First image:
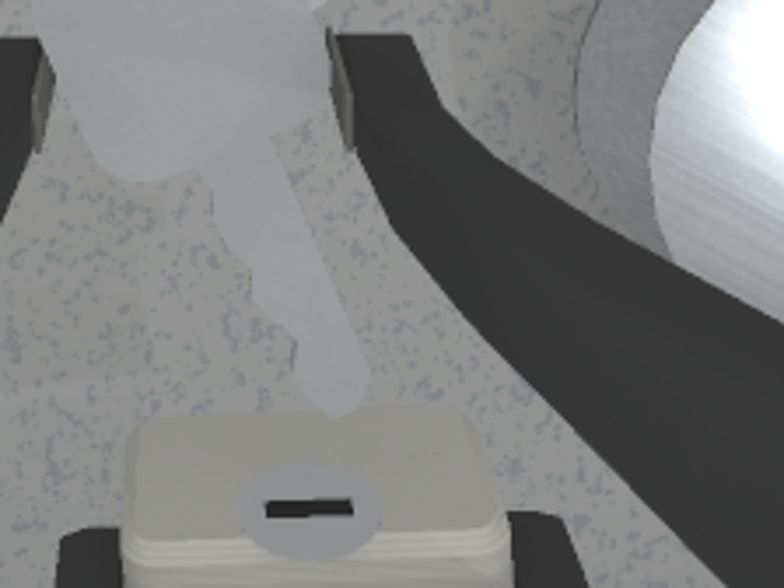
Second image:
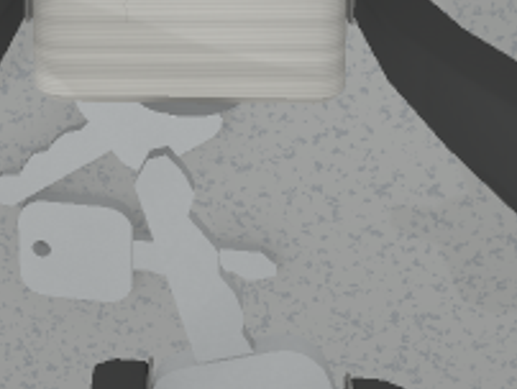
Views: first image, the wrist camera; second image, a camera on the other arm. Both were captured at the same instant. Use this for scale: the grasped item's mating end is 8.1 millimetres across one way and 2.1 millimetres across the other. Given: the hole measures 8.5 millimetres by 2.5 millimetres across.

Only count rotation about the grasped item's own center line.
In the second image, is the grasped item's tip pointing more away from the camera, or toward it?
toward
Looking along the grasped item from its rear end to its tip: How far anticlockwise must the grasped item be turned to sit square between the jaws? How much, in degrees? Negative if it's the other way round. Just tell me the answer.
-5
